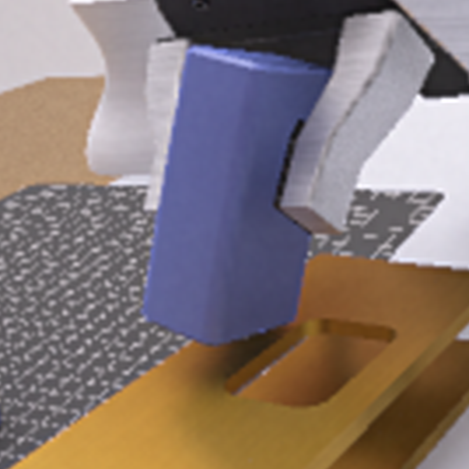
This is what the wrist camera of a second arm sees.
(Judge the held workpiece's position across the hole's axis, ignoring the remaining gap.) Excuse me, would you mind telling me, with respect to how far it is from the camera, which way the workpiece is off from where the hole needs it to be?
Too far from the camera
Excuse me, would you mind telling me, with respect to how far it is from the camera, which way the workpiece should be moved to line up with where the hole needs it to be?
Nearer the camera
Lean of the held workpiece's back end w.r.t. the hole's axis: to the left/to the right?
right
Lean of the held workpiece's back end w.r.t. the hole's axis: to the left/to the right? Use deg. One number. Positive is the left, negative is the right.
-18.2
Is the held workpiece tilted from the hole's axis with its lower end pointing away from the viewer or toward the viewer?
toward
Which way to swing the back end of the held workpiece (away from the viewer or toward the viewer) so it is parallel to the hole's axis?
toward
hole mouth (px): (313, 359)
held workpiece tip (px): (220, 320)
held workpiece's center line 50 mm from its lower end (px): (254, 133)
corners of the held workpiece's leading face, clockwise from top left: (140, 318), (229, 296), (295, 321), (210, 348)
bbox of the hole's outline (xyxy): [212, 315, 407, 411]
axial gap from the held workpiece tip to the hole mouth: 8.1 mm
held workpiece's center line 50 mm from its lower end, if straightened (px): (191, 134)
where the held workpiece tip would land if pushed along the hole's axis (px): (225, 348)
